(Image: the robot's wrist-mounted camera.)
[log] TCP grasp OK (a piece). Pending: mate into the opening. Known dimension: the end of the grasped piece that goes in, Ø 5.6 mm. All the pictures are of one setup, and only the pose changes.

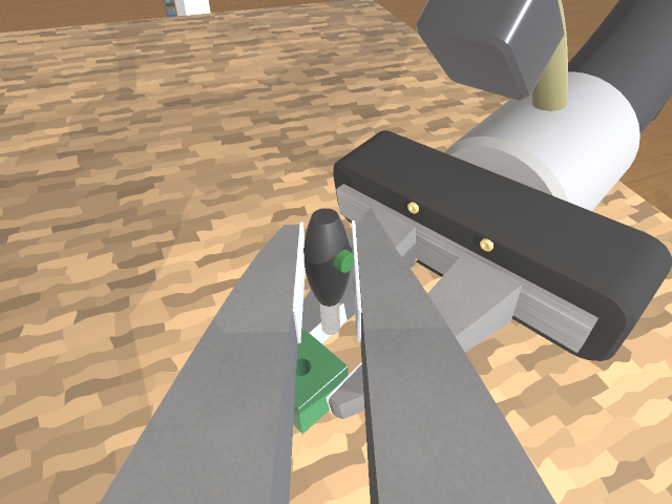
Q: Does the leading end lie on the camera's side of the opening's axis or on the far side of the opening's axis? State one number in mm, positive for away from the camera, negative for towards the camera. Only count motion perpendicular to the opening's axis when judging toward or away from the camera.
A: 2.7

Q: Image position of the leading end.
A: x=330, y=327

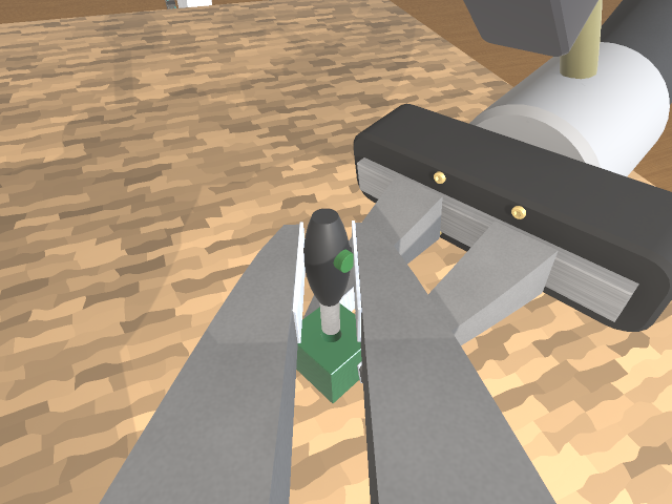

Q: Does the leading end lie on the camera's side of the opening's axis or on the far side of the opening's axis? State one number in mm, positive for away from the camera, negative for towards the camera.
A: 0.0

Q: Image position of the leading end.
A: x=331, y=327

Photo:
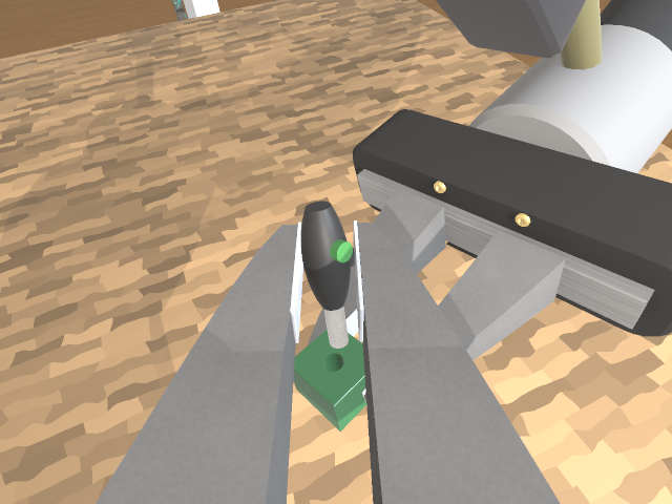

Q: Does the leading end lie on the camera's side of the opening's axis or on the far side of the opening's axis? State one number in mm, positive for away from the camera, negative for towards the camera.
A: -1.2

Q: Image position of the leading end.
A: x=339, y=342

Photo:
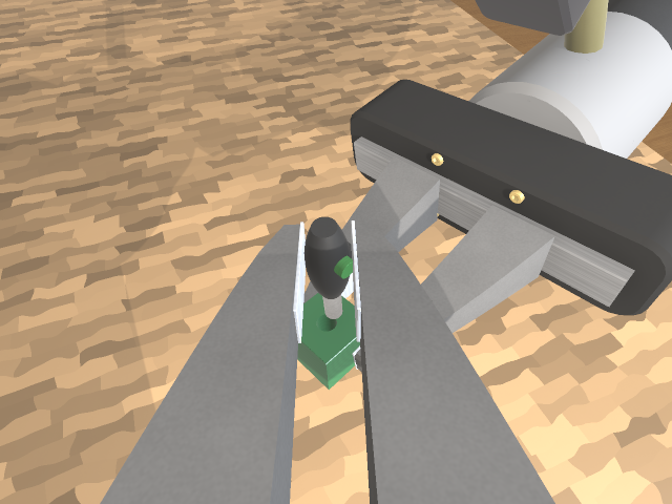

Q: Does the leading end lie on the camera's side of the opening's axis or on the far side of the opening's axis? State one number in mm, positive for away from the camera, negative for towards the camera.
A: 3.6

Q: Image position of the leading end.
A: x=333, y=311
